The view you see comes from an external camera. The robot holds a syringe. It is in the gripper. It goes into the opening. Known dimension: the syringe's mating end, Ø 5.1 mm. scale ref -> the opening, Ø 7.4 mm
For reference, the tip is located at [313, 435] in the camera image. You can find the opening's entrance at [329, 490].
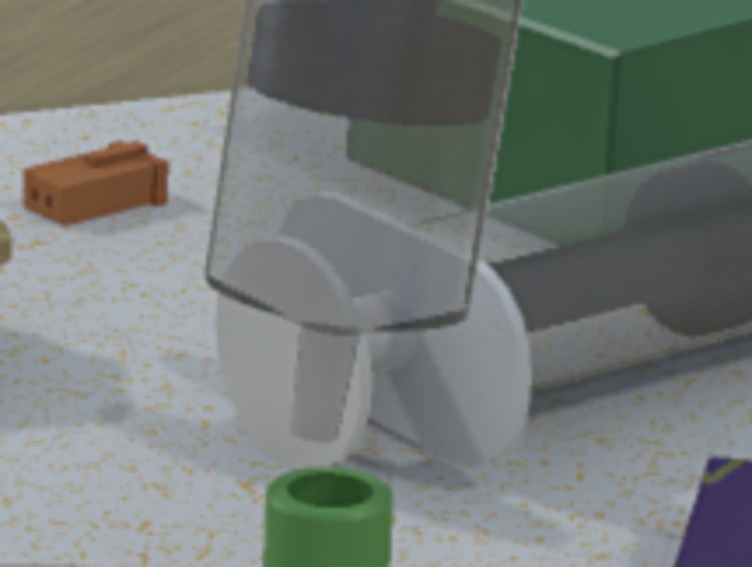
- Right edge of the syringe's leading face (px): [337, 438]
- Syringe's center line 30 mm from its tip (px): [368, 90]
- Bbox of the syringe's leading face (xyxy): [289, 428, 337, 442]
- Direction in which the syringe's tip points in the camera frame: [-0.10, 0.94, 0.32]
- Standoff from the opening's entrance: 3.8 mm
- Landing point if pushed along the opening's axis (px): [311, 476]
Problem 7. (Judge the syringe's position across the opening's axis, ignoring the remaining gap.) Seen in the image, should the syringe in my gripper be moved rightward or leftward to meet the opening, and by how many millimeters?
Rightward, 1.6 mm
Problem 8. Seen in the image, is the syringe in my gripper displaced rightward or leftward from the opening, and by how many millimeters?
Leftward, 1.6 mm
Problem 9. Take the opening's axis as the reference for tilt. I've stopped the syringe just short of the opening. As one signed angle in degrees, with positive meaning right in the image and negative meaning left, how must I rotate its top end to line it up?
-6.3°
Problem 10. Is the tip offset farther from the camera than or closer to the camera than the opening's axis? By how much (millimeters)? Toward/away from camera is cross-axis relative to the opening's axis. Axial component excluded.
Farther, 2.9 mm
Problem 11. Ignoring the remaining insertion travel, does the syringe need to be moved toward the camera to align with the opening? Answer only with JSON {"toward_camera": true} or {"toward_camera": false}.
{"toward_camera": true}
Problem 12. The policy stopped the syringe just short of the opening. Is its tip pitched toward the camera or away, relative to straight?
Its tip is pitched toward the camera.
